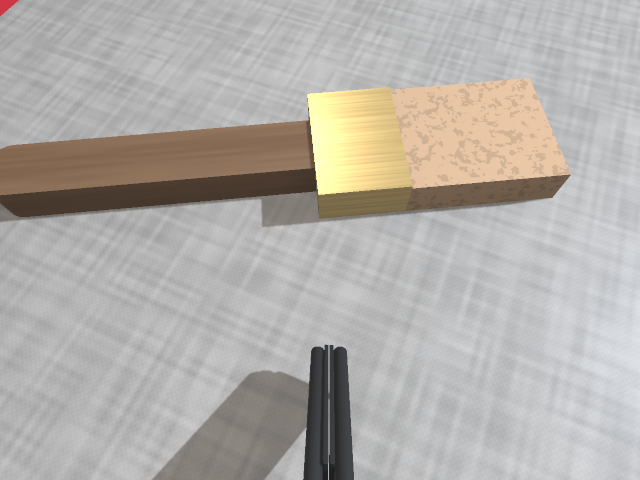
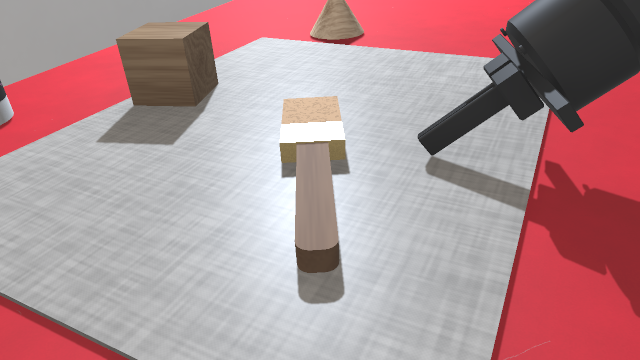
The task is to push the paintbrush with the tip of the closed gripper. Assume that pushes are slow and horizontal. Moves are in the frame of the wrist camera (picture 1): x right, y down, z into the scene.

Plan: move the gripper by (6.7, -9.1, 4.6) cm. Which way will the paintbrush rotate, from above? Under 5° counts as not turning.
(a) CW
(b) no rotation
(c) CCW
c

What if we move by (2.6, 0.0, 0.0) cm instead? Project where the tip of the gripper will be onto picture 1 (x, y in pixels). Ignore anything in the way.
(437, 368)
